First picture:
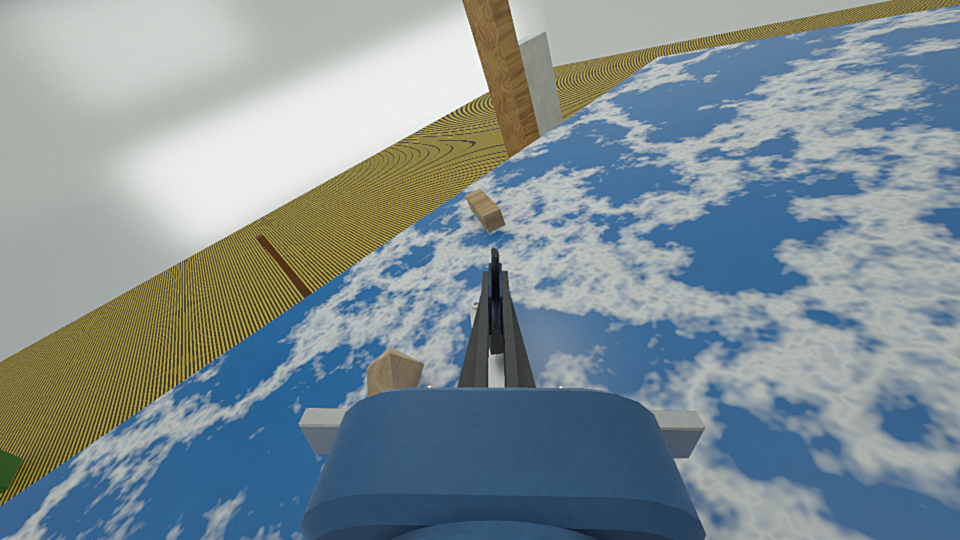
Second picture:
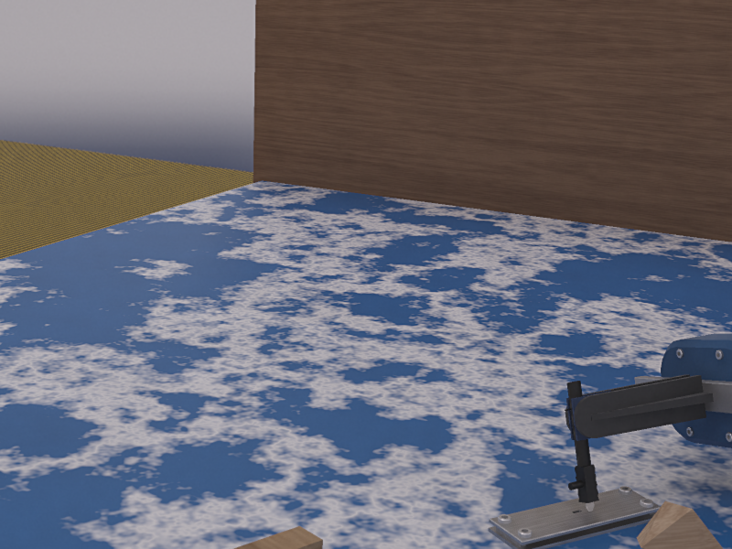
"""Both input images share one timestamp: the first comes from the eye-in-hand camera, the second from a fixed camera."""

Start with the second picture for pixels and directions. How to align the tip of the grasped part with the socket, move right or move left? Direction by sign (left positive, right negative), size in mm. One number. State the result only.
6.5
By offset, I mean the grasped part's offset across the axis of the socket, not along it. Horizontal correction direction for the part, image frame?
left
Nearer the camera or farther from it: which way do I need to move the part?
Nearer the camera.
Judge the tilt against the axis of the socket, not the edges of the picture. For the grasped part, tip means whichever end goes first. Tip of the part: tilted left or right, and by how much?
Right by 12.1°
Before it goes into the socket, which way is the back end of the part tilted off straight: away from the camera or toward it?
The back end is tilted 12.4° away from the camera.
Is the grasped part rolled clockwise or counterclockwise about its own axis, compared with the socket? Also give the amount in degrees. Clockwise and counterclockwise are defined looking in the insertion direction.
Can't tell exactly from this view: somewhere between 22.0° clockwise and 10.0° counterclockwise. A closer look or another angle would help.
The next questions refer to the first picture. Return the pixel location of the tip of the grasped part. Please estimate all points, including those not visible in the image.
(496, 355)
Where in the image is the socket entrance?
(499, 345)
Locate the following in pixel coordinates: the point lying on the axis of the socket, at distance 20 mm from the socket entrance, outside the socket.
(488, 321)
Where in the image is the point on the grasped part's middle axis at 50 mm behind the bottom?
(495, 281)
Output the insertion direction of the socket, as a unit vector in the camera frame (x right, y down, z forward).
[0.32, 0.76, 0.56]
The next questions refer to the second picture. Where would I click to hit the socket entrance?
(577, 511)
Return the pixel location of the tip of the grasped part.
(590, 511)
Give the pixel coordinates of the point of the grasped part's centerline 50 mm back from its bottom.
(577, 412)
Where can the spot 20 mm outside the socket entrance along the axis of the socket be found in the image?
(580, 474)
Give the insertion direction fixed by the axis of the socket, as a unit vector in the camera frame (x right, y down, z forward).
[-0.04, 0.97, 0.26]
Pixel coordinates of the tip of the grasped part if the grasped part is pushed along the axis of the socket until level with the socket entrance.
(590, 511)
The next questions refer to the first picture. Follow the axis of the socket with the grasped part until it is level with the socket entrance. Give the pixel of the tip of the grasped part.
(496, 355)
